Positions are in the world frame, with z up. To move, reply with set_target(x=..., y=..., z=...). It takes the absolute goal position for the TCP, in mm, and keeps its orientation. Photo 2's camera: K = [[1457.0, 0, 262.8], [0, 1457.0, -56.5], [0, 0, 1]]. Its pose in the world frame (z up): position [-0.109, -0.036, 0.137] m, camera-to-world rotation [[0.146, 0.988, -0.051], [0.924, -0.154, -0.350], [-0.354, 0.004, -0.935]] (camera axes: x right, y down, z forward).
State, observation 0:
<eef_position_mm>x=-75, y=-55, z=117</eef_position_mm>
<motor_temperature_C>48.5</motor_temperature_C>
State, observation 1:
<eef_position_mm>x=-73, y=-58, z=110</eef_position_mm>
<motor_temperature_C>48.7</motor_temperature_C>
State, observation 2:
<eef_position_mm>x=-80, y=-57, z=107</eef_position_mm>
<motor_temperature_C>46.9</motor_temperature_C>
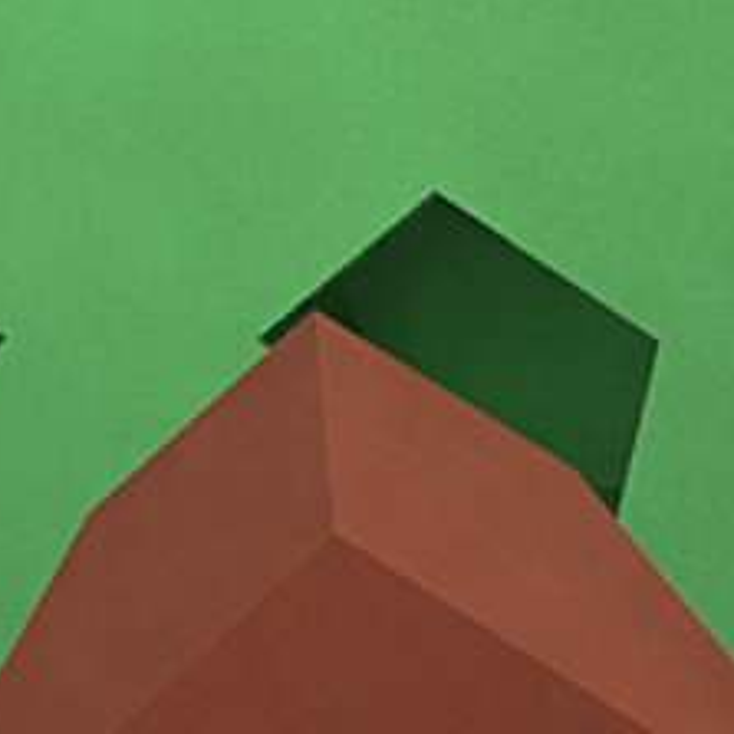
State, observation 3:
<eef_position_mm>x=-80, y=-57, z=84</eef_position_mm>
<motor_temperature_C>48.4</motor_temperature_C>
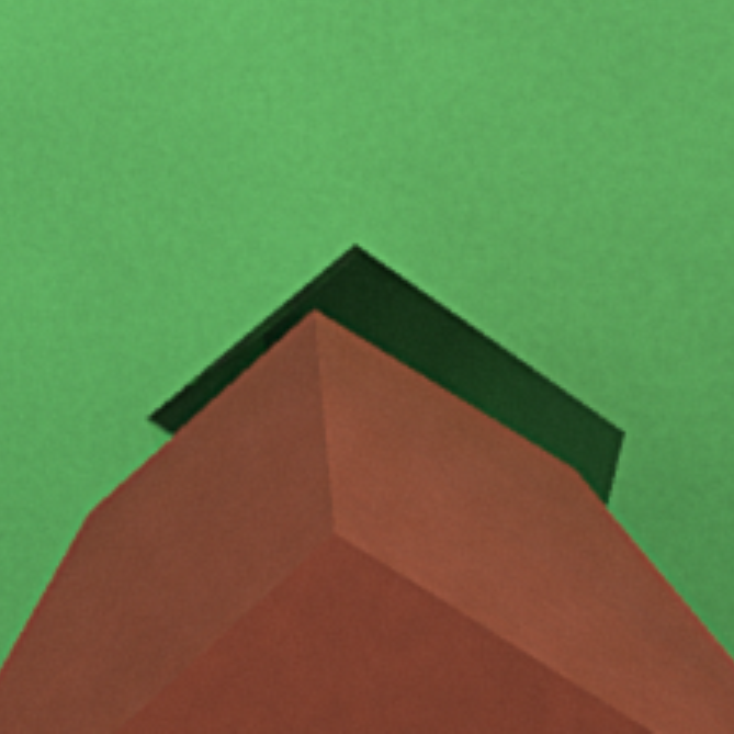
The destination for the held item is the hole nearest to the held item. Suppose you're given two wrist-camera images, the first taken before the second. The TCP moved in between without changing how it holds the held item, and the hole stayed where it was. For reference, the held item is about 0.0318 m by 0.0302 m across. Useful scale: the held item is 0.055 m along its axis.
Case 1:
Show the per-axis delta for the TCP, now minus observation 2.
x=0, y=0, z=-23
